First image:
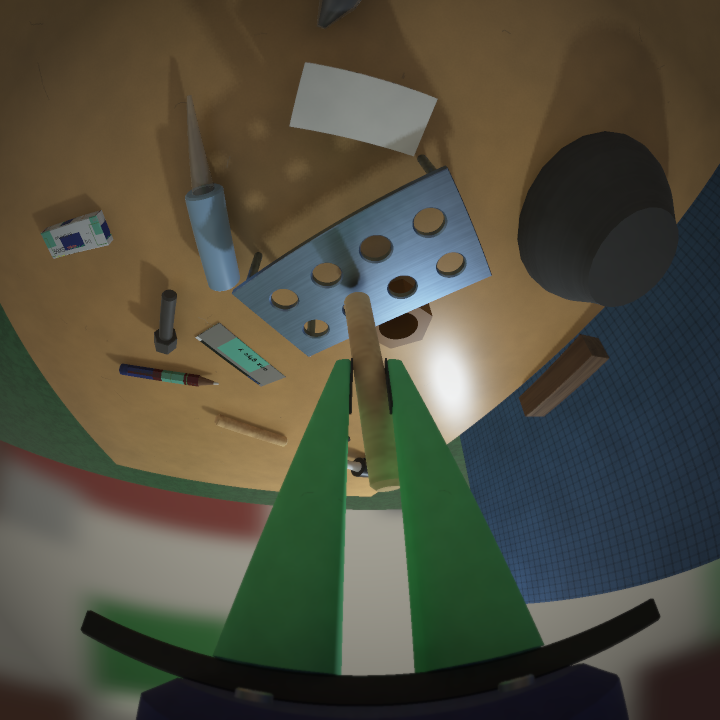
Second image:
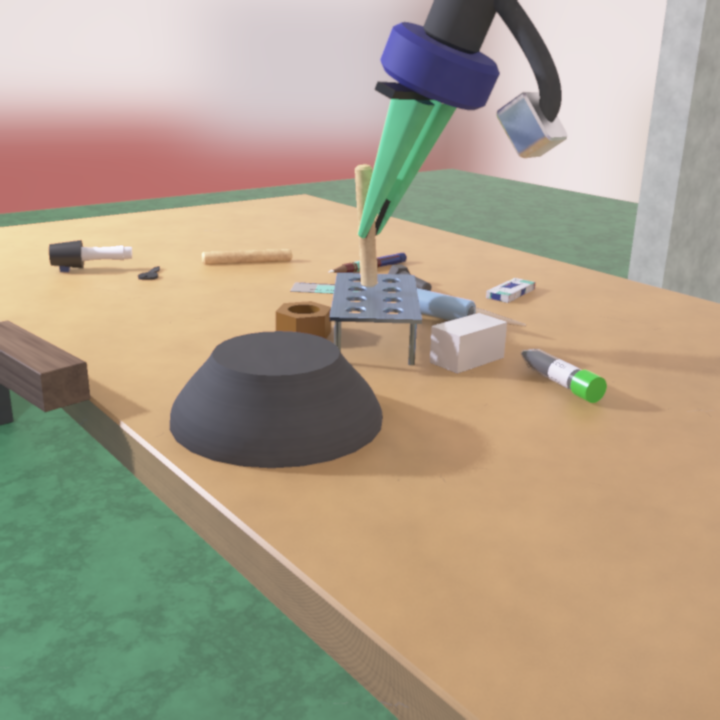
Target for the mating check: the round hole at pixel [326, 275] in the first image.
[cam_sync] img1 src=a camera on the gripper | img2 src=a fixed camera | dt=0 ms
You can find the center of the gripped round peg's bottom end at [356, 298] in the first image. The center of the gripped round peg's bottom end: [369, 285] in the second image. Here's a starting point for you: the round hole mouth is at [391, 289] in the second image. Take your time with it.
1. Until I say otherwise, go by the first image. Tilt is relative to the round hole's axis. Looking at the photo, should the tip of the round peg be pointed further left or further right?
It should be pointed further right.

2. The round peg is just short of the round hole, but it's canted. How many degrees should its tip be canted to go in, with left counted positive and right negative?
-4°

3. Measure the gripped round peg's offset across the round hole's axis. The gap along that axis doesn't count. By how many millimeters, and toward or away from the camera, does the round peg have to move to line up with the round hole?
11.2 mm toward the camera.

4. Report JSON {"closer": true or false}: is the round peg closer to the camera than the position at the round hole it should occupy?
{"closer": false}

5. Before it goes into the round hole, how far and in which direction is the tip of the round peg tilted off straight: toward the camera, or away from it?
2° toward the camera

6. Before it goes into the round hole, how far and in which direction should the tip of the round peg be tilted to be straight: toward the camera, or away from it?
2° away from the camera

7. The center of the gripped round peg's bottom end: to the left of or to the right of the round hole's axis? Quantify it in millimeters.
13.8 mm right

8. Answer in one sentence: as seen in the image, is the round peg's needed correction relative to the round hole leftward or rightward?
Its needed correction is leftward.
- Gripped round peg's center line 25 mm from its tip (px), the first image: [363, 338]
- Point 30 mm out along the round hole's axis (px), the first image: [325, 321]
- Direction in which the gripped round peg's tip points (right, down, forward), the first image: [-0.13, -0.81, 0.57]
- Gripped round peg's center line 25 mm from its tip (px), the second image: [368, 253]
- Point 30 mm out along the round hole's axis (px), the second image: [393, 251]
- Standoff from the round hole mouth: 4.2 mm
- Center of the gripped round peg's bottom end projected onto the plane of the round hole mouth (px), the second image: [369, 291]
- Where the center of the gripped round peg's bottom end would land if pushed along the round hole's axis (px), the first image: [356, 292]

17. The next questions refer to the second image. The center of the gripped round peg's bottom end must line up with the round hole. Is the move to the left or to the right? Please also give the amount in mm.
16.7 mm right
